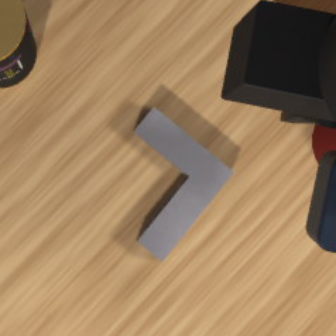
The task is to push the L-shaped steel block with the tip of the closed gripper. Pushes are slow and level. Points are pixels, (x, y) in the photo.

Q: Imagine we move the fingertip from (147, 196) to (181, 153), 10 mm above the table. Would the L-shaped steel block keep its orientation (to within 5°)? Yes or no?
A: No
